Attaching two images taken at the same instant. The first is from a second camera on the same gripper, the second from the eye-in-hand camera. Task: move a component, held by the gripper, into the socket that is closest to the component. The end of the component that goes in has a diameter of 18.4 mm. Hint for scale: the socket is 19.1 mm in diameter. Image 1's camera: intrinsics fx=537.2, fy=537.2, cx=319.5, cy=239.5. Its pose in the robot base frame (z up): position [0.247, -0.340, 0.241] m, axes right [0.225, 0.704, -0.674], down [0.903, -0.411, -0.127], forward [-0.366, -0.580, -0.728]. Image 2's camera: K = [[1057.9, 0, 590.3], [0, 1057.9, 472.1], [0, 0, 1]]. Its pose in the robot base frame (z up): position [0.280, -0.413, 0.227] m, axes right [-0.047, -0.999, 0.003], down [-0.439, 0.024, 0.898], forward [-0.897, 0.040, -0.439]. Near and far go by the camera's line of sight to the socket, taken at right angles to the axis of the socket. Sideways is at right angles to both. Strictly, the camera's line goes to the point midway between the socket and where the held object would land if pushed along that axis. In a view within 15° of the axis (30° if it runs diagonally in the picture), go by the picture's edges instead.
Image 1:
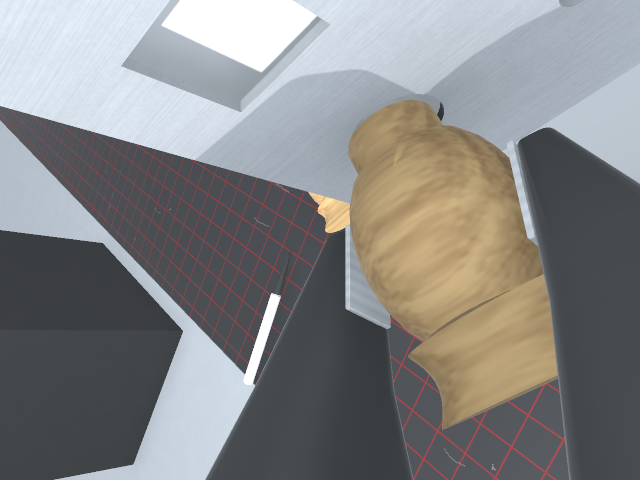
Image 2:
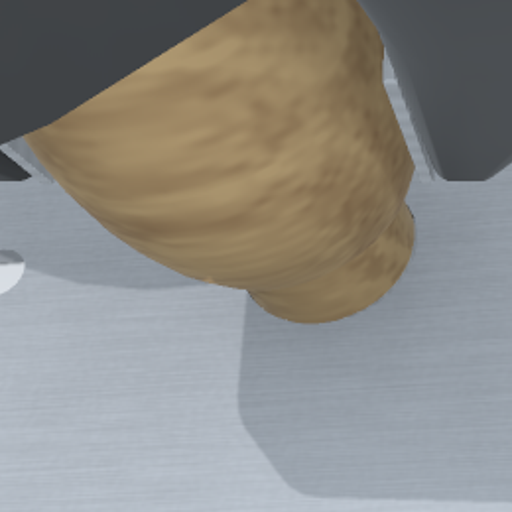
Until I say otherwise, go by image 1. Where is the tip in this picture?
(389, 132)
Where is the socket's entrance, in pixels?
(397, 127)
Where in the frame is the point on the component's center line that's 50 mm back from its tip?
(524, 373)
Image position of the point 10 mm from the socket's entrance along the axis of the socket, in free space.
(414, 169)
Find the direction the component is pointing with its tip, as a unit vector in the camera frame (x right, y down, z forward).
[-0.37, -0.84, 0.40]
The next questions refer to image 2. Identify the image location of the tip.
(333, 255)
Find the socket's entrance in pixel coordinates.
(328, 248)
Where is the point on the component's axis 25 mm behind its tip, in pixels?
(212, 58)
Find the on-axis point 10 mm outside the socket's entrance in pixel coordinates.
(294, 183)
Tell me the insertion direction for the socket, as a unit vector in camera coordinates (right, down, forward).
[0.11, 0.44, 0.89]
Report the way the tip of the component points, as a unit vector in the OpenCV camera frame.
[0.20, 0.49, 0.85]
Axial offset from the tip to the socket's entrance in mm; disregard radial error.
1 mm
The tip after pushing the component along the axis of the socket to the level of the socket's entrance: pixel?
(336, 262)
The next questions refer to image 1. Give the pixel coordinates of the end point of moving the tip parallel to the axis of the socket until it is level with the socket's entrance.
(388, 128)
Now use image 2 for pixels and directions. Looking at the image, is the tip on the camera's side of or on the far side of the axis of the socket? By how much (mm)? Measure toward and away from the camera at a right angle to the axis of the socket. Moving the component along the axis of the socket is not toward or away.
Camera's side, 2 mm
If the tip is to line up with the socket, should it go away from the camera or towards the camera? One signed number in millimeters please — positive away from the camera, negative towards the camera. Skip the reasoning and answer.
2
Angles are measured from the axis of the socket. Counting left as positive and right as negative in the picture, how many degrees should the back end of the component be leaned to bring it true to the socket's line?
-3°
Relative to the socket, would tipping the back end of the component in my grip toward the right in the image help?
Yes
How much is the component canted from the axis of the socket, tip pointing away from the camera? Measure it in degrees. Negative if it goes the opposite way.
-6
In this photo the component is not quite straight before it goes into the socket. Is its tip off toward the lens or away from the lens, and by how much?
Toward the lens, 6°
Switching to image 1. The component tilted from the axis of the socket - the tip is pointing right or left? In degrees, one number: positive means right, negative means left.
-6
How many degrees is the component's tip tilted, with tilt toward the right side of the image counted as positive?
-6°
